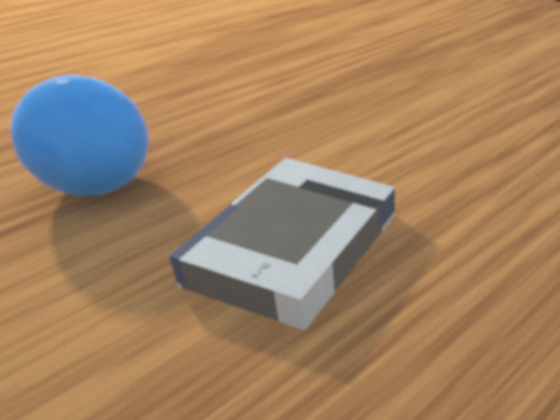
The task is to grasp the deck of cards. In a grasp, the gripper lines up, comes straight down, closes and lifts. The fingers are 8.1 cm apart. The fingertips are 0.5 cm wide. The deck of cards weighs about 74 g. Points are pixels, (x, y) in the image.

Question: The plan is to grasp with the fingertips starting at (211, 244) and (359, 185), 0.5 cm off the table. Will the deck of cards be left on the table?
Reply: Yes.
